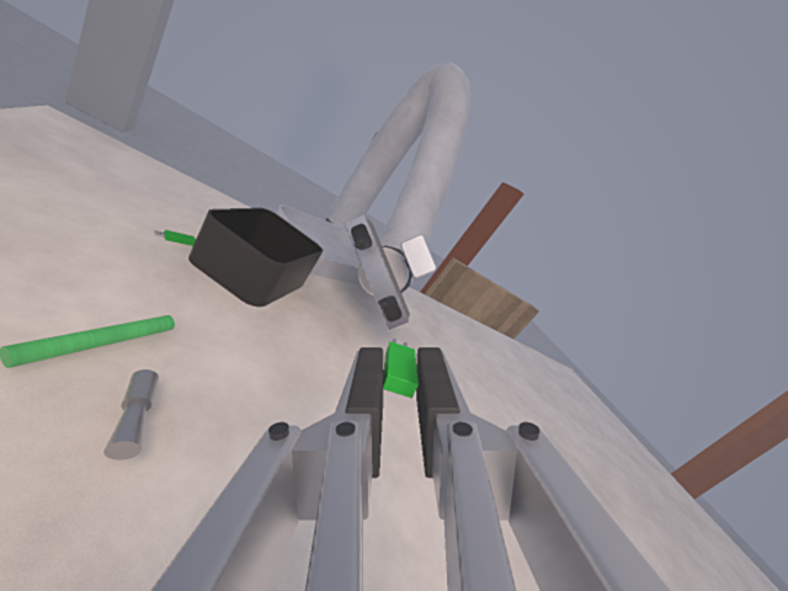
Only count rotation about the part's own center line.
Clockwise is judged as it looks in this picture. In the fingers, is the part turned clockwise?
yes
